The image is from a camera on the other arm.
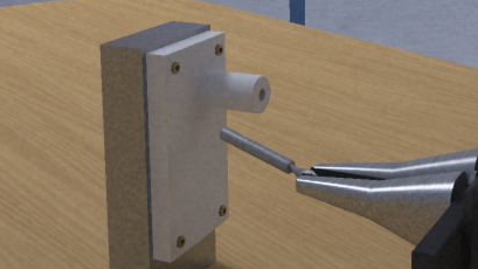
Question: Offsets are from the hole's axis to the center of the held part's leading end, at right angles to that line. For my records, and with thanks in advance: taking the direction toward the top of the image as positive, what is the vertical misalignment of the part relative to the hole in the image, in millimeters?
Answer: -14.4 mm
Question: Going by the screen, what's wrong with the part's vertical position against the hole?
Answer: It's low
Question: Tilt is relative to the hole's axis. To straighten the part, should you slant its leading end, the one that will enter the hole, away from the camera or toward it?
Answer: toward
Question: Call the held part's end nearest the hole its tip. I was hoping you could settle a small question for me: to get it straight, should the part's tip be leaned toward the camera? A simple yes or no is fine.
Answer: Yes
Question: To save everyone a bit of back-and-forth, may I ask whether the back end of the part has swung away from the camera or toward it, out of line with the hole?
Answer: Toward
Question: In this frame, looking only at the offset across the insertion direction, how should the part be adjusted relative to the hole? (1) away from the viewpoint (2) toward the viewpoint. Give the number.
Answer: 1
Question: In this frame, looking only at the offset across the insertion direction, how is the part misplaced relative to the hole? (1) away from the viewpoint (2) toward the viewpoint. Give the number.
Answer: 2
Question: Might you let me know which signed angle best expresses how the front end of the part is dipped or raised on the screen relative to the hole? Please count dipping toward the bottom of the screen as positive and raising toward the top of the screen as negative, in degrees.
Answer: -14°
